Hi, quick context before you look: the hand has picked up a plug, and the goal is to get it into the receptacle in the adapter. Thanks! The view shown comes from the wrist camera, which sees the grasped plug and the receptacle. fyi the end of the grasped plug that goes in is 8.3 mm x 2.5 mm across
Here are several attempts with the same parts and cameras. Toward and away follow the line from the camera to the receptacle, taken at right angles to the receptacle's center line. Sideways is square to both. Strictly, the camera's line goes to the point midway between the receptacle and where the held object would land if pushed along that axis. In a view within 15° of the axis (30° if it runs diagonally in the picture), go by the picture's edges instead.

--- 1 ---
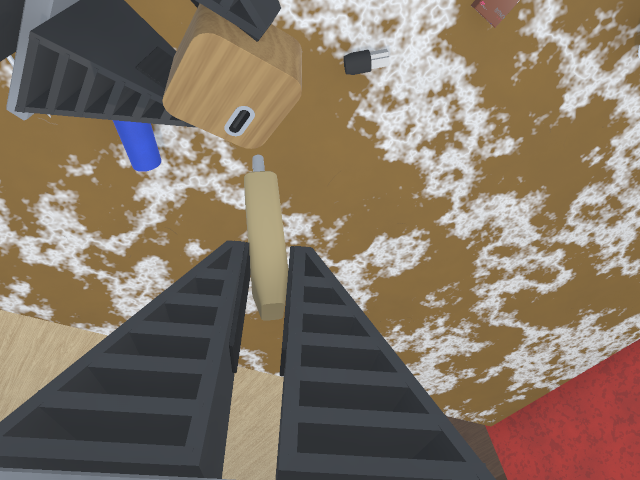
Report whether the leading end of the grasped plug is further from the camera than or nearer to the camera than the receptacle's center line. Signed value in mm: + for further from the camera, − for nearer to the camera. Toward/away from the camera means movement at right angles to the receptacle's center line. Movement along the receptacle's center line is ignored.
-2

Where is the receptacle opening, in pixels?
(239, 121)

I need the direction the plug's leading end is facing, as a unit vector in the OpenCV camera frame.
[-0.14, -0.86, 0.49]

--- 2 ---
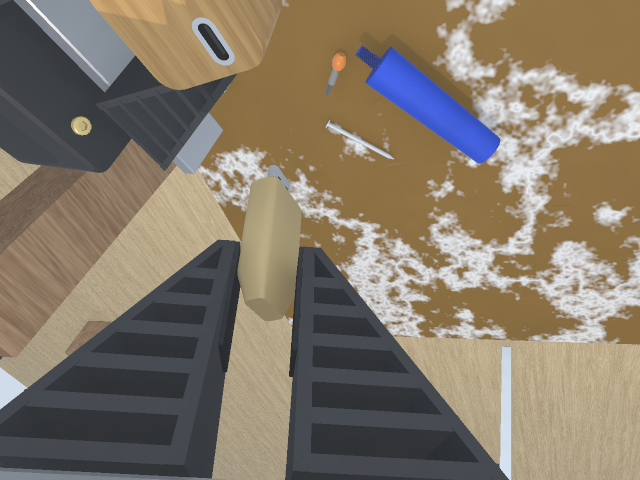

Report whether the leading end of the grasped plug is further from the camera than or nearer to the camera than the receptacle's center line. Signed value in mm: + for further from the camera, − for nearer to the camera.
+24

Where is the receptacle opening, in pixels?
(213, 42)

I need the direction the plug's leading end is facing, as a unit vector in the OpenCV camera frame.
[0.03, -0.79, 0.61]

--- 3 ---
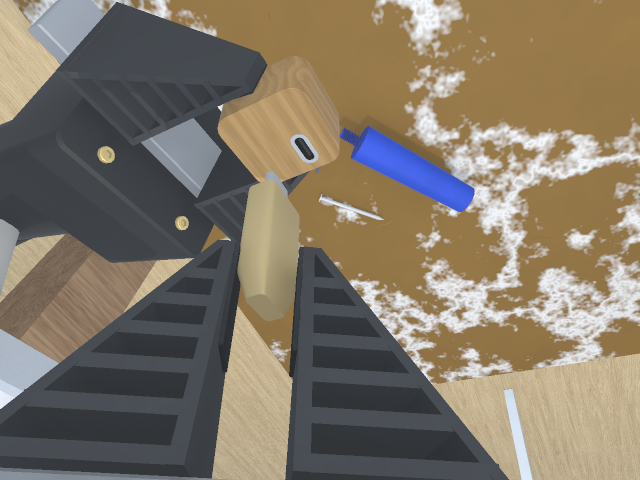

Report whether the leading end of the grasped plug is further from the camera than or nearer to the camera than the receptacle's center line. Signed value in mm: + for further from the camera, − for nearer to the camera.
-5

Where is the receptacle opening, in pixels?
(304, 149)

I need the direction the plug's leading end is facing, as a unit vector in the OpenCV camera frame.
[0.00, -0.73, 0.68]

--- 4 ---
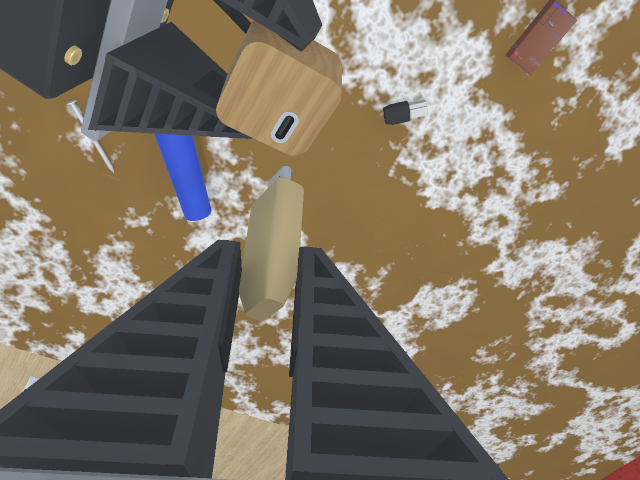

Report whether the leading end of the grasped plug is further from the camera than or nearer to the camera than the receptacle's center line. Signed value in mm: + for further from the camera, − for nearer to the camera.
-2

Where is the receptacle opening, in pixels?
(284, 127)

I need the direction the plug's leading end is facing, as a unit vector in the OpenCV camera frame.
[0.03, -0.79, 0.61]

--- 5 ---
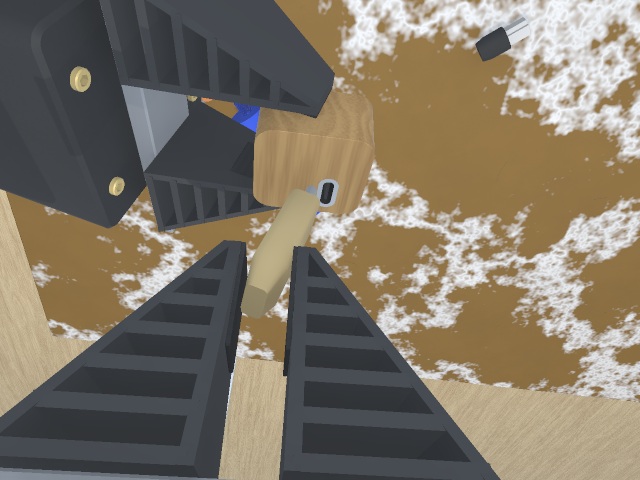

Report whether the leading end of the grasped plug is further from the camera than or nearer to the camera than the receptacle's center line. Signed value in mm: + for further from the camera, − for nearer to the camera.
-1

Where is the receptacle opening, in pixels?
(326, 193)

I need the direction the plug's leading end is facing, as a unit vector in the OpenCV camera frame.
[0.27, -0.60, 0.75]
